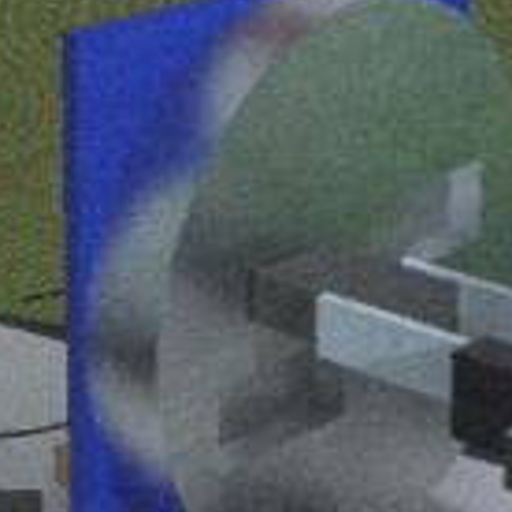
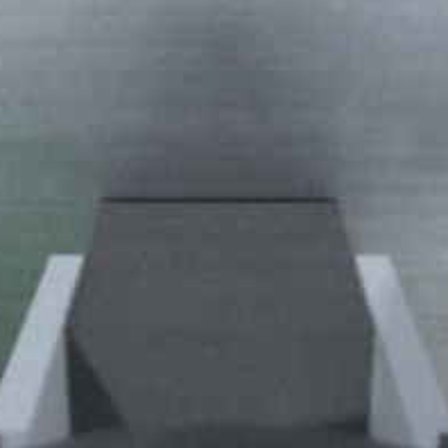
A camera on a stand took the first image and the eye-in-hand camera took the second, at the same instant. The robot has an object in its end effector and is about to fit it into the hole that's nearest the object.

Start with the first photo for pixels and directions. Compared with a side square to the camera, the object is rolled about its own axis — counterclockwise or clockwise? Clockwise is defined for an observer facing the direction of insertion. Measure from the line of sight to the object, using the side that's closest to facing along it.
Counterclockwise
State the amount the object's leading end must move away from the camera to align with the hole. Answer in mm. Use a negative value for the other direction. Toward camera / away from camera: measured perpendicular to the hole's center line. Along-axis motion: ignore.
0.2
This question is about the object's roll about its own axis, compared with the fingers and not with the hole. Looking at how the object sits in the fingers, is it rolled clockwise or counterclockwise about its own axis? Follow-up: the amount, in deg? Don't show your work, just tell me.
0°
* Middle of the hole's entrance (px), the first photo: (285, 280)
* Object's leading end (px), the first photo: (290, 281)
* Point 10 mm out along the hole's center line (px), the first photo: (313, 289)
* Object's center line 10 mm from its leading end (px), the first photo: (318, 290)
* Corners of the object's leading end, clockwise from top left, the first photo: (253, 271), (326, 242), (326, 290), (253, 322)
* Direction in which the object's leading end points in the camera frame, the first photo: [-0.70, -0.15, 0.70]
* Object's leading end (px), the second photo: (219, 253)
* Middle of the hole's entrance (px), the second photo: (219, 250)
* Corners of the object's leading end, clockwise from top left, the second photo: (102, 202), (336, 202), (332, 303), (106, 303)
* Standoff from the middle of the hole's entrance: 1.9 mm
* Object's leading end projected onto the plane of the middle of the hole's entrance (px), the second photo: (219, 249)
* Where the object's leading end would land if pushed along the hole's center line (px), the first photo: (285, 279)
